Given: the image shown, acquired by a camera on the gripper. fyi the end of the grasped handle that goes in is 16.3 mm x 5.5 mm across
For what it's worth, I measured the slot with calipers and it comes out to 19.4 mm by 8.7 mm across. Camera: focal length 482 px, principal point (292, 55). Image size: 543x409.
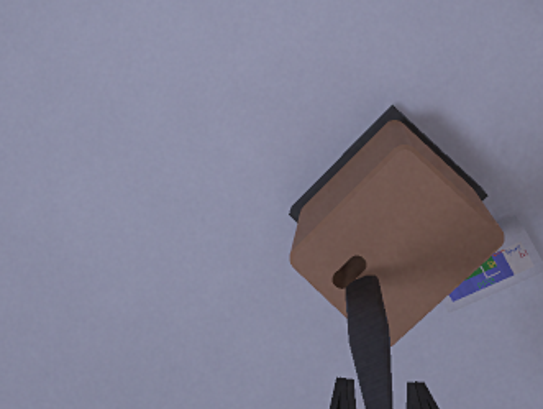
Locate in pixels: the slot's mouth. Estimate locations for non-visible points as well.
(349, 272)
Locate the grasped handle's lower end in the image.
(361, 281)
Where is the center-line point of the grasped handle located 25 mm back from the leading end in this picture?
(365, 312)
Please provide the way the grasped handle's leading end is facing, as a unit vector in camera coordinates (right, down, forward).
[0.07, -0.03, 1.00]
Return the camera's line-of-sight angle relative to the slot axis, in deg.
29
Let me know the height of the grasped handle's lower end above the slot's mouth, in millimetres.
3.7
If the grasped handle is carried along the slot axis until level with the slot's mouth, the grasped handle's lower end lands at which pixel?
(361, 276)
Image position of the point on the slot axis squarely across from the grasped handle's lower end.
(349, 276)
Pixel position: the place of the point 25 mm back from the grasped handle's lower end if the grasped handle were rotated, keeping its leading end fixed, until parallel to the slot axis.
(362, 315)
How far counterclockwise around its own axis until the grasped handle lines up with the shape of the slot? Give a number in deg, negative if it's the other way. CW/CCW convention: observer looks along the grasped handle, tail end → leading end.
21
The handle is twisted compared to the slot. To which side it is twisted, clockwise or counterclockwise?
Clockwise
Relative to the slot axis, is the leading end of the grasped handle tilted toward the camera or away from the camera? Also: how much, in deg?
3° away
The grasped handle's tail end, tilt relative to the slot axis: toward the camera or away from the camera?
Toward
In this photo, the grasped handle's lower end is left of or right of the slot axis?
Right
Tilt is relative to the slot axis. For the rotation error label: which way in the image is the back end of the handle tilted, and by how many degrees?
Right, 3°
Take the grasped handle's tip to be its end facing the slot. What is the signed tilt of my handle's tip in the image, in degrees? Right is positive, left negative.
-3°
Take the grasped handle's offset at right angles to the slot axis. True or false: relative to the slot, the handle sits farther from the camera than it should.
True
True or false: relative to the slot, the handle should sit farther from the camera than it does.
False
